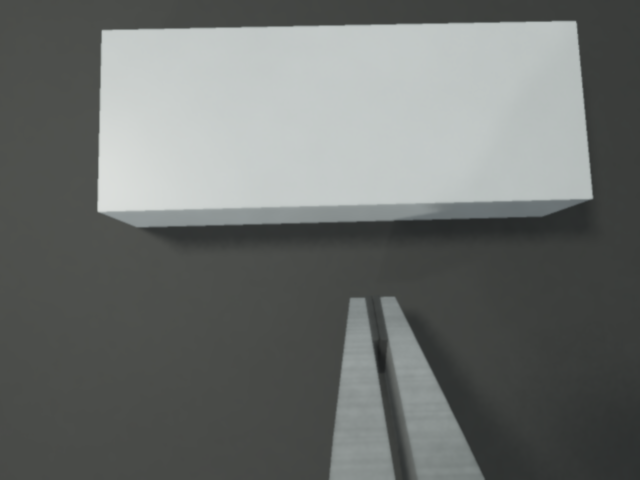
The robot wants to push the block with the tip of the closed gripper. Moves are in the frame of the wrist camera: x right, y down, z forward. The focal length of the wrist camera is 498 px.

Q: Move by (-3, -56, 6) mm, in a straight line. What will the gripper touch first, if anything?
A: The block
